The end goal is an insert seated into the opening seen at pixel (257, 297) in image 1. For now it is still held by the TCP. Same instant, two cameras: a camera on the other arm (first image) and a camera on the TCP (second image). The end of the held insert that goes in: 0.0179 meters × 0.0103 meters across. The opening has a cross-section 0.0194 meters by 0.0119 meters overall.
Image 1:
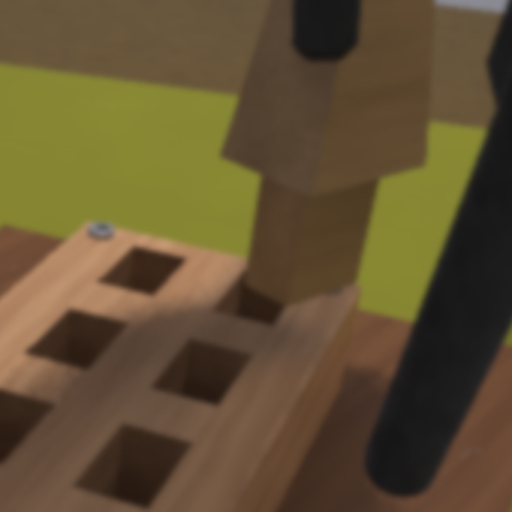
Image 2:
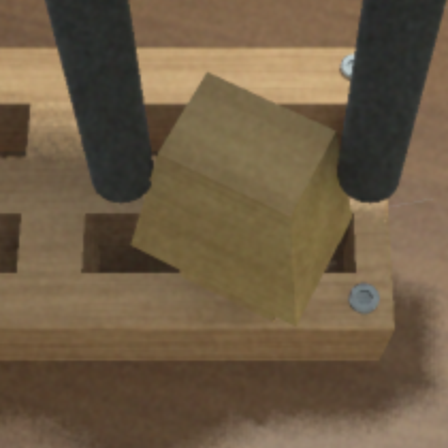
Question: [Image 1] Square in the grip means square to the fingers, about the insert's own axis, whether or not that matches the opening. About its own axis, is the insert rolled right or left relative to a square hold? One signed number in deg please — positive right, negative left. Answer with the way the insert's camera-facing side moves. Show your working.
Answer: Across its tip, its midline runs from (279, 274) to (321, 295)
Square in the fingers, that would run from (273, 278) to (327, 291)
So it's rolled about 27° left
So: -27
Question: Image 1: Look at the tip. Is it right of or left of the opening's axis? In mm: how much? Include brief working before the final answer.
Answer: Tip at (300, 284), opening at (257, 297)
Gap along the axis ≈ 9.9 mm
Pushed straight in, it lands at (290, 335)
Its miss has a component of 39.5 px right
Scale that way ≈ 5.47 px/mm
Offset = 39.5 / 5.47 = 7.2 mm
So: Right, 7.2 mm
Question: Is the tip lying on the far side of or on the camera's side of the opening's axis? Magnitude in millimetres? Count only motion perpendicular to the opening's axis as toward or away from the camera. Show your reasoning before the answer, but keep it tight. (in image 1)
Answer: Image 1: tip at (300, 284), opening at (257, 297)
Image 2: tip at (240, 275), opening at (303, 242)
Let g be the gap along the axis, d the offset away from image 1's camera, and s the offset to the right in image 1
s ≈ 7.2 mm
In image 1 it looks 3.1 mm out along the axis: 0.9 g + 0.43 d - 0.01 s = 3.1
In image 2 it looks -10.0 mm across the axis (right is positive): 0.93 d + 0.36 s = -10.0
Solving: g = 10.0 mm, d = -13.5 mm
So: Camera's side, 13.5 mm
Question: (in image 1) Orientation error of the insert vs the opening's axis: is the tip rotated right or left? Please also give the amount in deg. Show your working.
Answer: Tip at (300, 284)
30 mm back along its center line: (333, 108)
If it were straight, that would be at (332, 109)
The difference has a component of 0.9 px right
At about 6.4 px/mm, that's 0.9 / 6.4 = 0.1 mm
Its top leans asin(0.1 / 30) = 0° that way
So: 0°
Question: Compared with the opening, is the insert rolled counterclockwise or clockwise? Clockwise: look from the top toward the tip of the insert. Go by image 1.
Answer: Clockwise
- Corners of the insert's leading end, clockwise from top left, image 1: (246, 285), (311, 264), (353, 284), (288, 306)
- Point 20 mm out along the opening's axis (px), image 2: (309, 200)
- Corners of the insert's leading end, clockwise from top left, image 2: (210, 231), (296, 273), (271, 321), (183, 277)
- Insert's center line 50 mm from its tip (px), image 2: (247, 149)
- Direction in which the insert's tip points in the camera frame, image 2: [-0.02, 0.35, 0.94]
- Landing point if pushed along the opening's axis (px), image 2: (240, 292)
